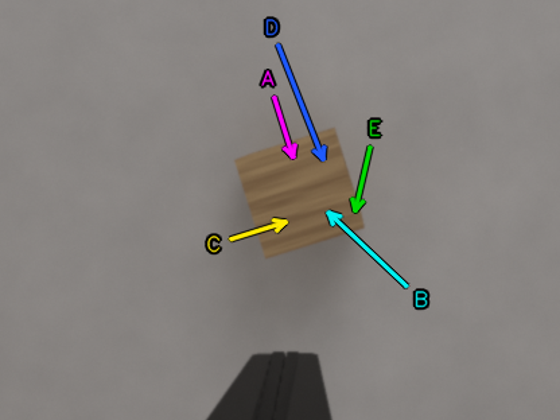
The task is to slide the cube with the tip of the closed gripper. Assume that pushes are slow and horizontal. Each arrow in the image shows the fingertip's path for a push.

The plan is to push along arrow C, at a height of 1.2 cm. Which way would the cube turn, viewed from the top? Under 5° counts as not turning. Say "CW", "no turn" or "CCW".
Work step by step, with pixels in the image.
The push goes from (230, 239) to (285, 222).
In the image, it goes mostly right.
The center of mass is at (302, 188).
The push's line passes below the center of mass.
Pushing right, below the center of mass, turns it counterclockwise.
Answer: CCW
